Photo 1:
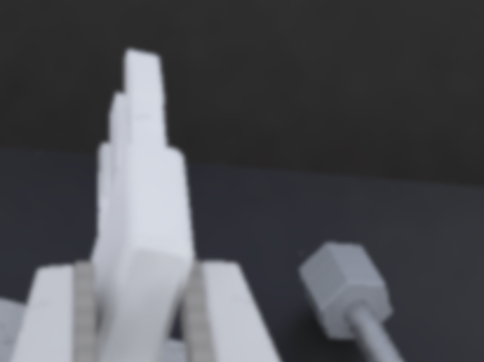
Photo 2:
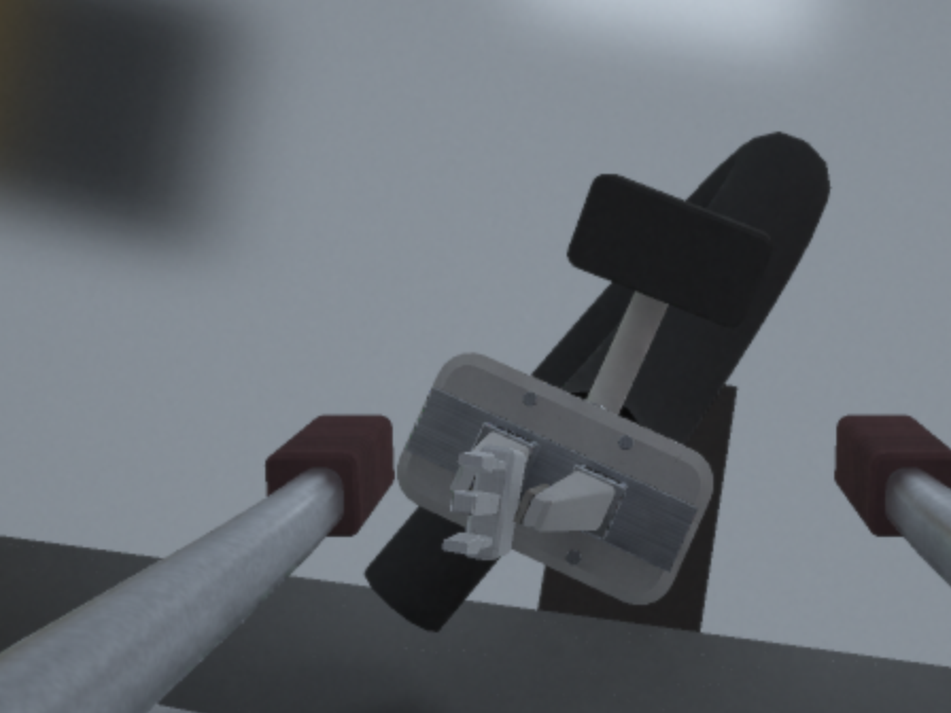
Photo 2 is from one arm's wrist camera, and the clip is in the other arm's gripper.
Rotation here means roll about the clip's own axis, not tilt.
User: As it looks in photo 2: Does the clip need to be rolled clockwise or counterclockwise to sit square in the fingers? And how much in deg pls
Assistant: 15 degrees clockwise
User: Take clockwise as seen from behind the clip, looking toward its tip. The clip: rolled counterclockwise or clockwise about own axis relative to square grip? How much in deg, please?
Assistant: 15 degrees clockwise
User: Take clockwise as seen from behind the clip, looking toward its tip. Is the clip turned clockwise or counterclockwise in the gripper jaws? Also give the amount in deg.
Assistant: 15 degrees clockwise
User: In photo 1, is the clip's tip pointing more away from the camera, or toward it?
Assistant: Away
